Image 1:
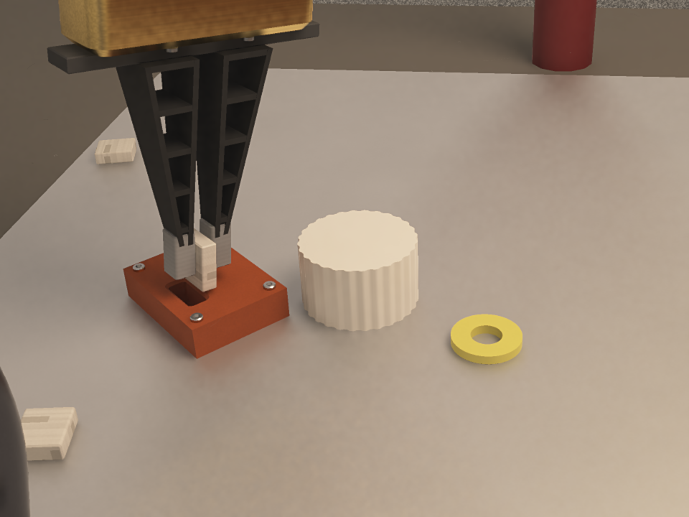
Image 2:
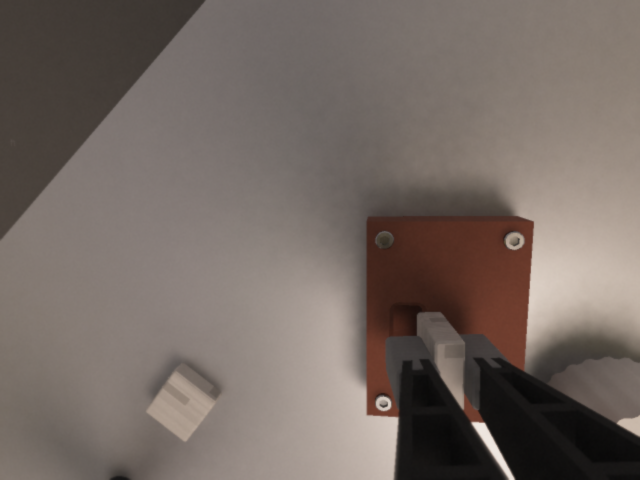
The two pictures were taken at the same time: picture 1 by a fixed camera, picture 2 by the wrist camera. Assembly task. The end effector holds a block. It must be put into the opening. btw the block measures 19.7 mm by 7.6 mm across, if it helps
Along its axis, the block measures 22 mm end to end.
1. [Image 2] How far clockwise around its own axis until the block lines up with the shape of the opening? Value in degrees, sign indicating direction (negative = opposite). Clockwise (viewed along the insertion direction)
1

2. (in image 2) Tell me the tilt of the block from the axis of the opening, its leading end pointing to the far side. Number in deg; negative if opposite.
-2

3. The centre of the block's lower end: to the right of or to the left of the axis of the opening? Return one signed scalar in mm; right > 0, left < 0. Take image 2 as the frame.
6.1
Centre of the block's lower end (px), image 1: (198, 281)
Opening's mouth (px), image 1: (186, 291)
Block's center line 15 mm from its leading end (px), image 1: (197, 251)
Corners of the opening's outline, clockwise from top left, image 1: (166, 285), (183, 278), (207, 297), (189, 305)
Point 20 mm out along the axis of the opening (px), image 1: (180, 252)
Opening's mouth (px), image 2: (407, 338)
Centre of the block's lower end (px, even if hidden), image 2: (429, 342)
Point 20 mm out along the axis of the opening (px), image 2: (412, 368)
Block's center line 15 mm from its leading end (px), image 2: (442, 365)
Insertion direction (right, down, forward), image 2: [0.14, -0.16, 0.98]
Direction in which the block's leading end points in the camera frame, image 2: [0.02, -0.17, 0.99]
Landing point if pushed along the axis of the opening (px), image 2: (428, 339)
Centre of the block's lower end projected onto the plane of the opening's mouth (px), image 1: (199, 286)

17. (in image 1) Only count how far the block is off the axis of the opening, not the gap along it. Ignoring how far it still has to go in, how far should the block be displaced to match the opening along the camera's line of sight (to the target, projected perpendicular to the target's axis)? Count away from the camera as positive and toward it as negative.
-2.8 mm

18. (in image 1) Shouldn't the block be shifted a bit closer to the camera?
Yes

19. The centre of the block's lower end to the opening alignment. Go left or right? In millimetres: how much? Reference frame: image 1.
Left, 5.6 mm

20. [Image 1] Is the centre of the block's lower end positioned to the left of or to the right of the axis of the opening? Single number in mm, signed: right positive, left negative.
5.6

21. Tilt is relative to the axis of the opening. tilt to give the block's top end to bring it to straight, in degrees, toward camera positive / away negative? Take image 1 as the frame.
+3°

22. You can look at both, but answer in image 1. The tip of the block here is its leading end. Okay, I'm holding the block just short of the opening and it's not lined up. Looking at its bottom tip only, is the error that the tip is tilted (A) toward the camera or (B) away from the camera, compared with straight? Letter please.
A
